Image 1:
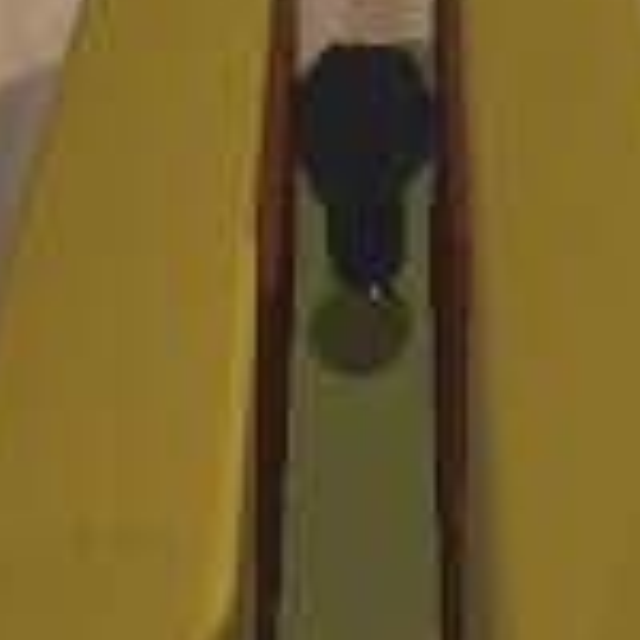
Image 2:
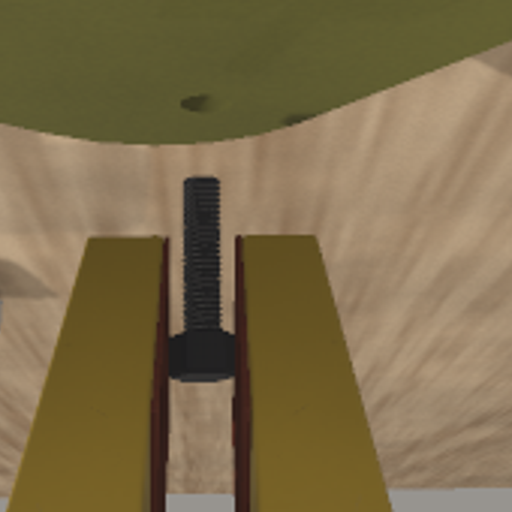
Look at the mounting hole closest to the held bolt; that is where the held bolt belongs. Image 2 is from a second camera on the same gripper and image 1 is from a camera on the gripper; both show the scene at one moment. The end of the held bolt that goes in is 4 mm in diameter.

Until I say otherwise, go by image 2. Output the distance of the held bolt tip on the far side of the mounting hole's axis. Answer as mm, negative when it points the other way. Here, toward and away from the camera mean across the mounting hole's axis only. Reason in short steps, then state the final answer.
Image 2: tip at [201, 180], mounting hole at [206, 104]
Image 1: tip at [367, 257], mounting hole at [358, 324]
Let g be the gap along the axis, d the offset away from image 2's camera, and s the offset to the right in image 2
s ≈ -0.4 mm
In image 2 it looks 7.9 mm out along the axis: 0.94 g + 0.33 d = 7.9
In image 1 it looks 3.1 mm out along the axis: 0.32 g + 0.95 d = 3.1
Solving: g = 8.2 mm, d = 0.5 mm
Answer: +0.5
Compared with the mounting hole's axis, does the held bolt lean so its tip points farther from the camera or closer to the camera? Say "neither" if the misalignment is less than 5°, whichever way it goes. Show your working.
Tip at [201, 180]
10 mm back along its center line: [202, 278]
If it were straight, that would be at [200, 278]
The difference has a component of 0.3 px closer to the camera
At about 2.22 px/mm, that's 0.3 / 2.22 = 0.1 mm
Its rear end leans asin(0.1 / 10) = 1° that way, so its tip points farther from the camera
Answer: neither
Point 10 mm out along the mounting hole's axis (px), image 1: [359, 254]
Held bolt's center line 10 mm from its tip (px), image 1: [364, 184]
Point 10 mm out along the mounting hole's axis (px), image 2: [205, 197]
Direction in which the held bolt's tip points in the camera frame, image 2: [-0.04, -0.89, 0.46]
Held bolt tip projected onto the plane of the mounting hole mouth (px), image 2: [202, 105]
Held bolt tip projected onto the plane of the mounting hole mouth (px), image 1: [366, 313]
